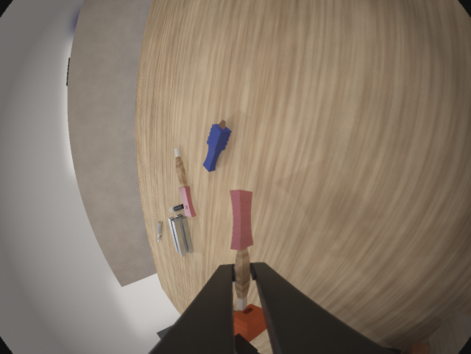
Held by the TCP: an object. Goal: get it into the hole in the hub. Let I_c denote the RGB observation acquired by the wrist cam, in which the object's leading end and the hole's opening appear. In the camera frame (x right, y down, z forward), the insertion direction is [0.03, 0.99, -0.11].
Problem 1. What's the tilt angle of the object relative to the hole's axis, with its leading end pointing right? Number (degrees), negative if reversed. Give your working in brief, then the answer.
Leading end at (242, 308)
50 mm back along its center line: (242, 241)
If it were straight, that would be at (241, 242)
The difference has a component of 1.5 px right
At about 1.61 px/mm, that's 1.5 / 1.61 = 0.9 mm
Its tail end leans asin(0.9 / 50) = 1° that way, so its leading end points left
Answer: -1
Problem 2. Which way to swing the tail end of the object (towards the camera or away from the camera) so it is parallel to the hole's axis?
Towards
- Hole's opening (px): (247, 310)
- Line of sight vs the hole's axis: 53 degrees
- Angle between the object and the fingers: 98 degrees
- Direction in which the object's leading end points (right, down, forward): [0.01, 0.98, -0.18]
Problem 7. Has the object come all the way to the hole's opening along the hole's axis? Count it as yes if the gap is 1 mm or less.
Yes
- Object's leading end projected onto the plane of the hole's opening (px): (242, 308)
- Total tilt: 4 degrees
